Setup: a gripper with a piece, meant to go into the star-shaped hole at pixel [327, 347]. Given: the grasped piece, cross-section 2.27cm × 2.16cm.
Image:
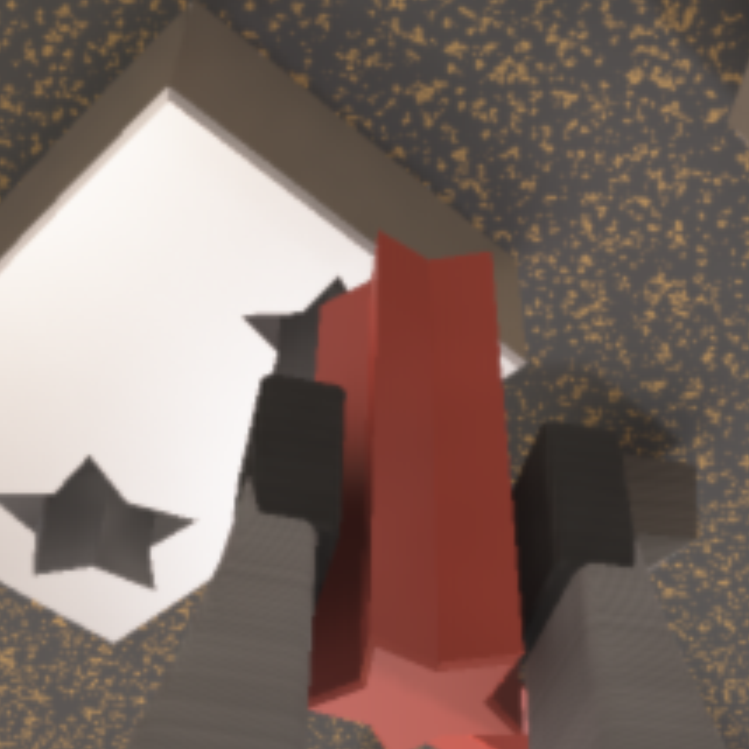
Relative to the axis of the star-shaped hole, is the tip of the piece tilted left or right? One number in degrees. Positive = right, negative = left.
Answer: 0
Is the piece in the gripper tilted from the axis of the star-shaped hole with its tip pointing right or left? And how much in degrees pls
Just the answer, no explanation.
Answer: 0°
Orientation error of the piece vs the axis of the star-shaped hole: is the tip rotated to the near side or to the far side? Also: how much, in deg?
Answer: 0°
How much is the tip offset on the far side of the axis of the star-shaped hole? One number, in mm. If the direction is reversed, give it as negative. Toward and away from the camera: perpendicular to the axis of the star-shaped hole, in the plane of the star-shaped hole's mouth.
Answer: -17.2
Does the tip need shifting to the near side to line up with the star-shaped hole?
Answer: no
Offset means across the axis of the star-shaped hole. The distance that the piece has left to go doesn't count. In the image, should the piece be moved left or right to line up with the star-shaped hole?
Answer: Left
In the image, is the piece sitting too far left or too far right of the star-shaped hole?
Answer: Right
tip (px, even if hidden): [416, 296]
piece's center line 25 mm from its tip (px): [417, 443]
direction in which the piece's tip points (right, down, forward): [0.00, -0.65, 0.76]
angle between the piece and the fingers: 0°
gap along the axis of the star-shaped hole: 9.0 mm
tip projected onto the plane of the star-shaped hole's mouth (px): [415, 252]
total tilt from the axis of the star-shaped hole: 0°
